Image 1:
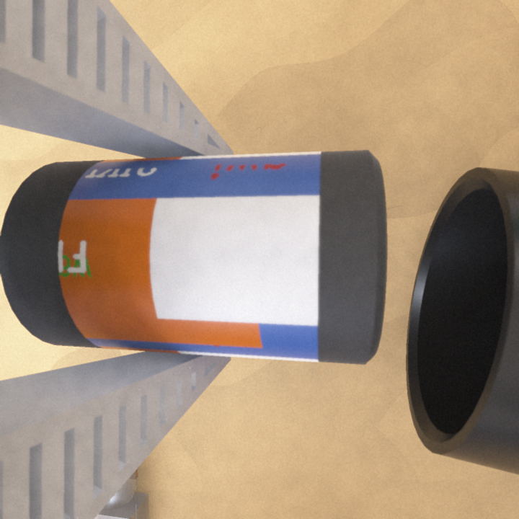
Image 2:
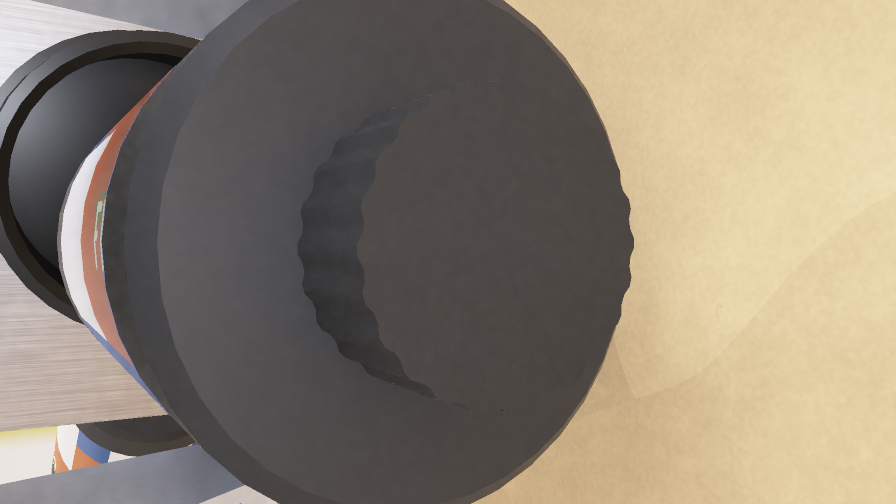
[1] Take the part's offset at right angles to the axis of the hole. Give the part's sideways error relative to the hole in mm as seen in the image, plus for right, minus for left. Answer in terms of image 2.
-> +5.2 mm

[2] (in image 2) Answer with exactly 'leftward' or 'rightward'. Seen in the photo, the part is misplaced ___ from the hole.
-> rightward

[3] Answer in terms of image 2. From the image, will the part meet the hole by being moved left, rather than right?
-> Yes

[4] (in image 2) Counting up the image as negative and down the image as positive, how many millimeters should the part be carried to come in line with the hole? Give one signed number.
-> -8.7 mm

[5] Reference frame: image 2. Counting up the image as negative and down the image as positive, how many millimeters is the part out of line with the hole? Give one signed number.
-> +8.7 mm

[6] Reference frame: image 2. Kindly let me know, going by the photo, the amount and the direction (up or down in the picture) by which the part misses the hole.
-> Down, 8.7 mm

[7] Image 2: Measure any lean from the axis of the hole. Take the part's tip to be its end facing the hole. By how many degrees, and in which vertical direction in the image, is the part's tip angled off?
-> 9° down

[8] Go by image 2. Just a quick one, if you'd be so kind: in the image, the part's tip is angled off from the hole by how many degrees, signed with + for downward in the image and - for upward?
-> +9°
